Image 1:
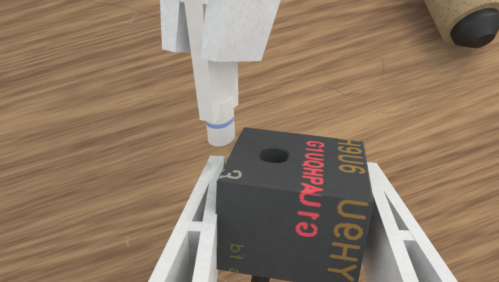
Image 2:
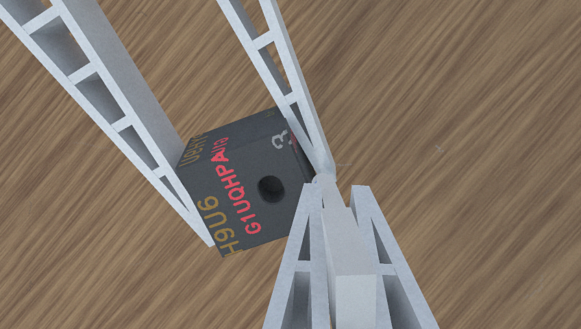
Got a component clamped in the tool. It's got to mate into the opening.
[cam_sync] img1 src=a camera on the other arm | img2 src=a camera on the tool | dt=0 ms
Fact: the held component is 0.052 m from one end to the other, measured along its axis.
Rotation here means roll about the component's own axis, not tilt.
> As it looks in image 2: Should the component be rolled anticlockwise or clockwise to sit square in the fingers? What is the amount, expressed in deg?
clockwise, 4°

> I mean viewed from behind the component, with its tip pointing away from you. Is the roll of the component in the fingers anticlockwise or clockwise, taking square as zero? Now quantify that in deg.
anticlockwise, 4°
